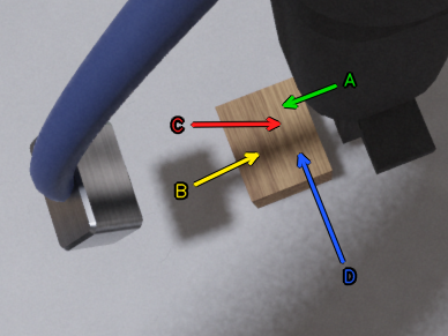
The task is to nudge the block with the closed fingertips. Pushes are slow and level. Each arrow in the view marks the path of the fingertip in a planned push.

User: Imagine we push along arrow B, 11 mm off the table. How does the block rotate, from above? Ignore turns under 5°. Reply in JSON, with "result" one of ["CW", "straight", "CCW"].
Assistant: {"result": "straight"}
